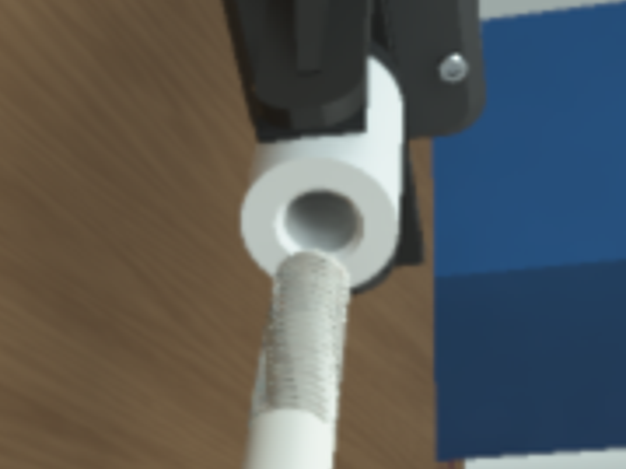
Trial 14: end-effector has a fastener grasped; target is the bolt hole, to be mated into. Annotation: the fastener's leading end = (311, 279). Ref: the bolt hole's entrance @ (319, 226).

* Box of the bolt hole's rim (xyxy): [282, 194, 356, 257]
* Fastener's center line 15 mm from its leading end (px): (300, 364)
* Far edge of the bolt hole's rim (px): (316, 257)
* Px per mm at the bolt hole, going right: 8.1
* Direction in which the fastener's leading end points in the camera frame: [-0.03, -0.58, 0.81]
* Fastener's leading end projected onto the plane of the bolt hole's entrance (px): (326, 159)
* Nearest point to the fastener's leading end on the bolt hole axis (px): (304, 351)

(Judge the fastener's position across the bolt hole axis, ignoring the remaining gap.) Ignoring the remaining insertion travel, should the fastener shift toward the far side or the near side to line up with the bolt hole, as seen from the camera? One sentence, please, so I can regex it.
It should shift toward the far side.
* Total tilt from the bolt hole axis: 0°
